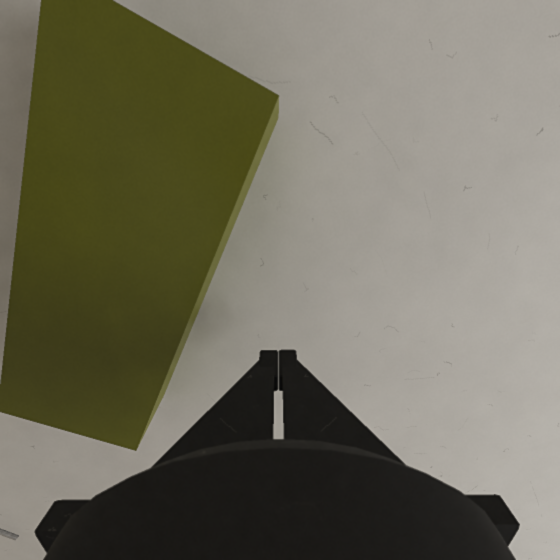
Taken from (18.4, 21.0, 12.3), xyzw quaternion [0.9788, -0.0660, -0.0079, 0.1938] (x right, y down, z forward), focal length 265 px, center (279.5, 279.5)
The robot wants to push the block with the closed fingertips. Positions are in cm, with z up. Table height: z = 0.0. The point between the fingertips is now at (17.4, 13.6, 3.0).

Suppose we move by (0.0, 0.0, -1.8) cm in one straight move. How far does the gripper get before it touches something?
All the way

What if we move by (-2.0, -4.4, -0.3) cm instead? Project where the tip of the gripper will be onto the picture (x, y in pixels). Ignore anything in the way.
(250, 427)

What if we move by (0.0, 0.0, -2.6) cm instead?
(277, 325)
